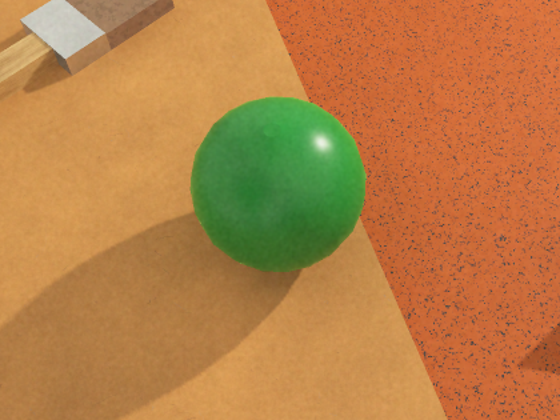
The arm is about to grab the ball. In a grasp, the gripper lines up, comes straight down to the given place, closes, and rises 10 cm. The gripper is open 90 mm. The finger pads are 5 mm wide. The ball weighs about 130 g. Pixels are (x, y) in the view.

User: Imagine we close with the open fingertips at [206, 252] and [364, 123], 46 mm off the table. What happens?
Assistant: It's held firmly, and lifts cleanly.
